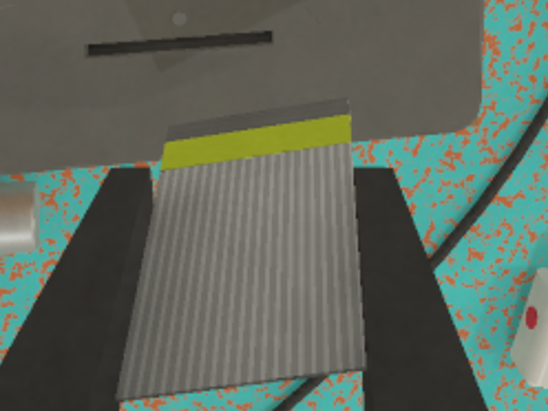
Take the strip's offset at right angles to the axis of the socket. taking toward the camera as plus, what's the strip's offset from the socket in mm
-10 mm
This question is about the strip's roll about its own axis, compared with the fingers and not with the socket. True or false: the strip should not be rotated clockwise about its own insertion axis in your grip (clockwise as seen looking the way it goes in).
False
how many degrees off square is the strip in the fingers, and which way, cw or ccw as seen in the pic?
10.8° ccw
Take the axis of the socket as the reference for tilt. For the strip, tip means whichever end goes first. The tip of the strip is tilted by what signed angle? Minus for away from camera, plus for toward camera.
+11.2°
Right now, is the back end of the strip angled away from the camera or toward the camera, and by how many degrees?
Away from the camera, 11.2 degrees
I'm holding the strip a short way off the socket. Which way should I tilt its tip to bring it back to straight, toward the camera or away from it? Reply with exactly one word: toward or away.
away
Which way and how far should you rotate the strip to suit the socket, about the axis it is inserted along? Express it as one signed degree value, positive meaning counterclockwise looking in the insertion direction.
-10.8°
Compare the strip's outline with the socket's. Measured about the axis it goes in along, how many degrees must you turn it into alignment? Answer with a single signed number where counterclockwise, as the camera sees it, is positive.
-10.8 degrees
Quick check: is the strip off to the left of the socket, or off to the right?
It's off to the right.
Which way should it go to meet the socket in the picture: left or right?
Left
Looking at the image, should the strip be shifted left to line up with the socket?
Yes
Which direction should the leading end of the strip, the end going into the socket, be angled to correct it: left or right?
left
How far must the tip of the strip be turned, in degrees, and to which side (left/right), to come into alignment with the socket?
12.6 degrees, left
